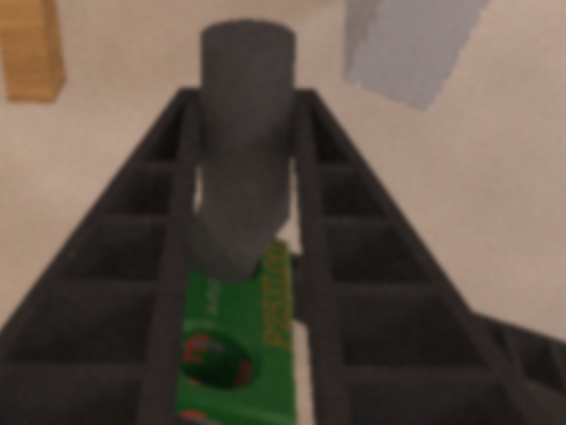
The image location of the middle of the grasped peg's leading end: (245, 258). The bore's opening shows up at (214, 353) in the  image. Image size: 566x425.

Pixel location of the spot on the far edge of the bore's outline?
(223, 327)
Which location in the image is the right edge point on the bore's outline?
(254, 368)
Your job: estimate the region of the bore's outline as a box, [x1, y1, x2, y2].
[173, 323, 255, 384]
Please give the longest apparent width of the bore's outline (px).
86 px
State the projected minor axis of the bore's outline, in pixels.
56 px
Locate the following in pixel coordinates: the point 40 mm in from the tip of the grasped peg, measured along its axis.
(247, 47)
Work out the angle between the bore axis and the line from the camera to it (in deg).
51°
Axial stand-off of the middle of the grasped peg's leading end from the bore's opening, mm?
22.2 mm
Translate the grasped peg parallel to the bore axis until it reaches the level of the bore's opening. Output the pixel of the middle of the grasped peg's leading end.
(211, 354)
